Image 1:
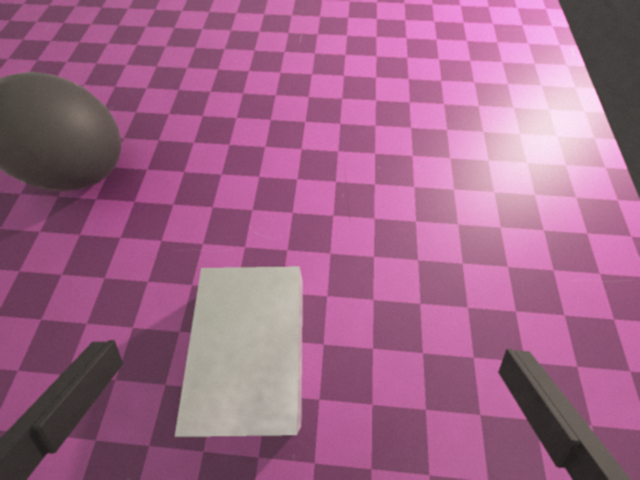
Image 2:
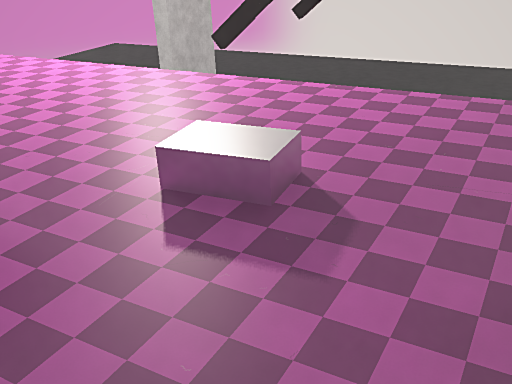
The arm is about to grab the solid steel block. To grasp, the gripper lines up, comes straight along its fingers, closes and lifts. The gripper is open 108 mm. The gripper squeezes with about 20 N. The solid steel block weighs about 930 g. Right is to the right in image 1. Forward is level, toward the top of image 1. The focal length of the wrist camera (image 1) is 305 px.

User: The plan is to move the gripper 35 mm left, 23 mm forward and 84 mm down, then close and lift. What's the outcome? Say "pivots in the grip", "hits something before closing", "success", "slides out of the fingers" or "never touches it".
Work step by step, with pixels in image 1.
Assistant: Open fingertips: (158, 321) and (348, 325)
Their height above the table: 8 mm
Way in: clear.
The fingers overlap it by 38 mm from their tips.
Width at the pads: 53 mm
Once gripped, the pads press on it head-on.
Weight: about 930 g
Center of mass: (250, 345)
The pads can hold that.
Answer: success

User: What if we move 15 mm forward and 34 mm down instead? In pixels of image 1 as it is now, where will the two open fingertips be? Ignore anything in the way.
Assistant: (181, 319) and (446, 325)

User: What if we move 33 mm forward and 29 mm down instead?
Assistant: (184, 272) and (443, 277)

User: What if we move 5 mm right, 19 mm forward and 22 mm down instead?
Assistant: (183, 302) and (471, 308)

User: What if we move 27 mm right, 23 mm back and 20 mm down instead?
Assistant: (223, 434) and (573, 444)
